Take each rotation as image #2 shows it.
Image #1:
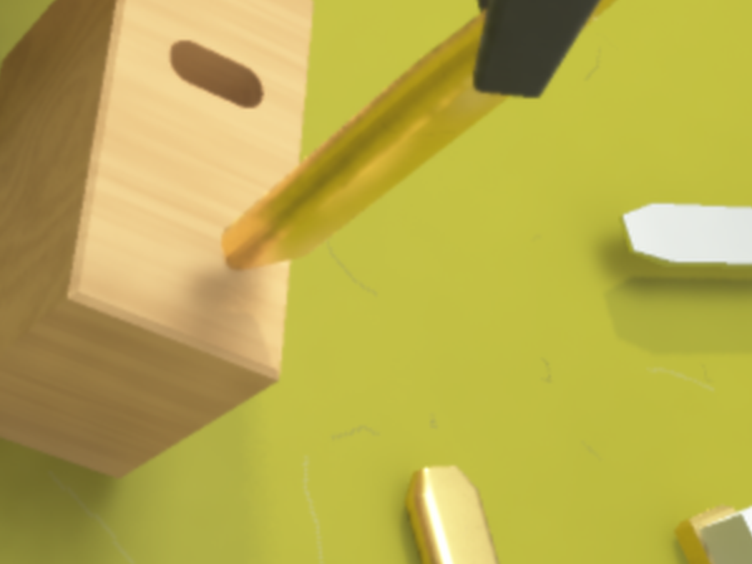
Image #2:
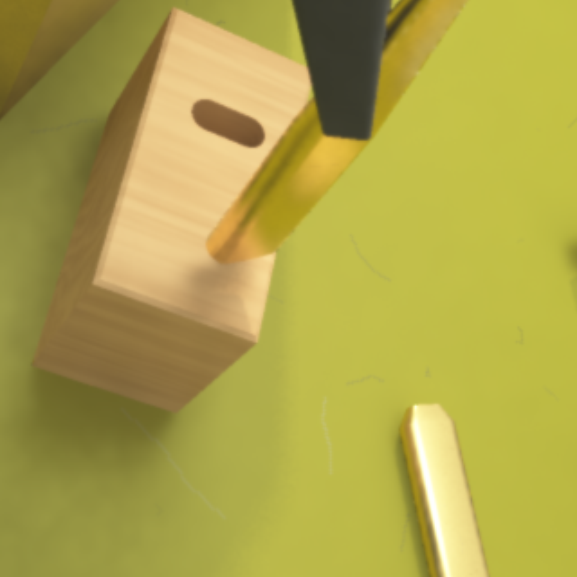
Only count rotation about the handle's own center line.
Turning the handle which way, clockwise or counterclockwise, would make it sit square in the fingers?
clockwise
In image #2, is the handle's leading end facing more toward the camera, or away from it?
away
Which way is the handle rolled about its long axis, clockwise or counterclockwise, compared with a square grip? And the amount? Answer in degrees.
counterclockwise, 31.0°
